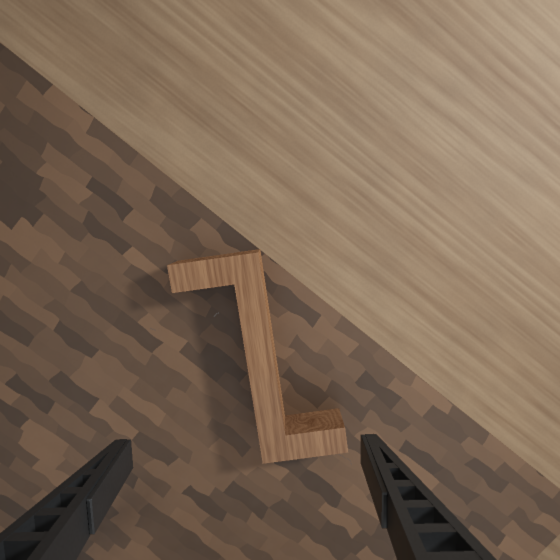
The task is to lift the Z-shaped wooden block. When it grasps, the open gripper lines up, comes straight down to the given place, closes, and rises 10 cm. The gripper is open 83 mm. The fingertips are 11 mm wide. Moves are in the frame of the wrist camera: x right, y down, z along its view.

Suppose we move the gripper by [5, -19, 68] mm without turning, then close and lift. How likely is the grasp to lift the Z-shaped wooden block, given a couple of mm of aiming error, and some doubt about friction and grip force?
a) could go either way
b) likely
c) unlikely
a
